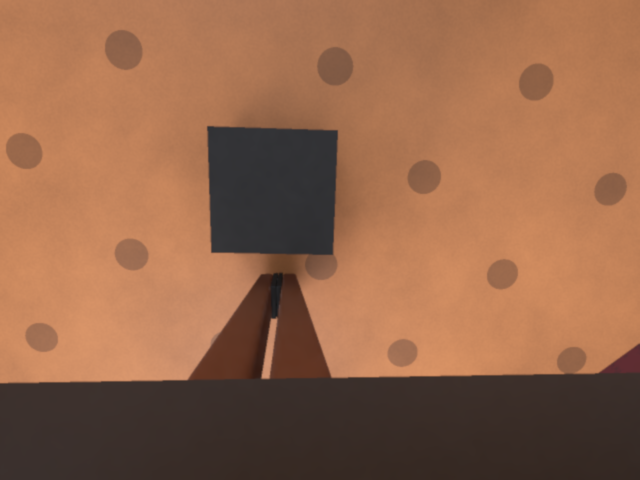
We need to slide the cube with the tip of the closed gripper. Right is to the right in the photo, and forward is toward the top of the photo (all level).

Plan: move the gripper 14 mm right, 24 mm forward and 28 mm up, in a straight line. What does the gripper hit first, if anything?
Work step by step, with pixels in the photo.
Path of the gripper's tip: [278, 287] to [318, 244]
Height above the table: 4 mm to 33 mm
After 27 mm, a finger hits the cube at [320, 244].
Answer: The cube

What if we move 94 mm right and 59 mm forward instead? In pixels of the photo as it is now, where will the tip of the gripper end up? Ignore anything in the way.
[535, 131]

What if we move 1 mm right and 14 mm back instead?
[282, 320]

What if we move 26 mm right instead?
[345, 287]
